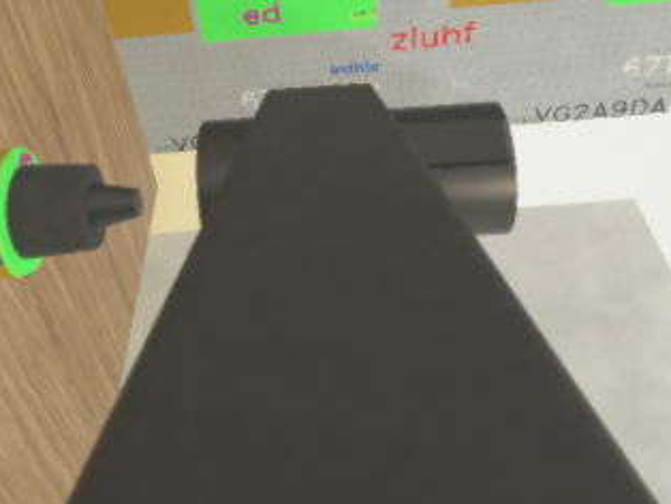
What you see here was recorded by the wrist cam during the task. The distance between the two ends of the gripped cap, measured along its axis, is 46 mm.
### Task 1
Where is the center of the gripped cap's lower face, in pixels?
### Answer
(206, 185)
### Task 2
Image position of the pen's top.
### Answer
(139, 202)
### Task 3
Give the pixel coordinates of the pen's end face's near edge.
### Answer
(135, 203)
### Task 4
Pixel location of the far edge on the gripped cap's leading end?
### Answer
(216, 185)
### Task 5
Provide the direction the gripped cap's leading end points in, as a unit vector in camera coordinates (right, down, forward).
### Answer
[-1.00, 0.07, 0.05]
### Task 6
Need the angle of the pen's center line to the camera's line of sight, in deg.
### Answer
75
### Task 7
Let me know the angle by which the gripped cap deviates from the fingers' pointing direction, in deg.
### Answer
90
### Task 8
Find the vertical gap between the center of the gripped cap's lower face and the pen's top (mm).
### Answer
11
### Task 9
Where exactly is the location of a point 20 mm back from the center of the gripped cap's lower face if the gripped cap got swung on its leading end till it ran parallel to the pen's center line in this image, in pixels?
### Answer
(333, 175)
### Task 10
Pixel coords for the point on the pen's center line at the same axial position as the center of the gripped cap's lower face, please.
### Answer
(208, 197)
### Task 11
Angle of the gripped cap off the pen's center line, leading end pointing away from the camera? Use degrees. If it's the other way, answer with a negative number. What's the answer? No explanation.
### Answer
-1
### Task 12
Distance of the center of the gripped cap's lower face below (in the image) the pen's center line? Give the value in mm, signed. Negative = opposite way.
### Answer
-2
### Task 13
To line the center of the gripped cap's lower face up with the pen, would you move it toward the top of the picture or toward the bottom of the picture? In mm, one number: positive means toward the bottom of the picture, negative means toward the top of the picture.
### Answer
2
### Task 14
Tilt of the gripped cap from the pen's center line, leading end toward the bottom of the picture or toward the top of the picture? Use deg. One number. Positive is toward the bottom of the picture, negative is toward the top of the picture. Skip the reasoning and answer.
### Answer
-1
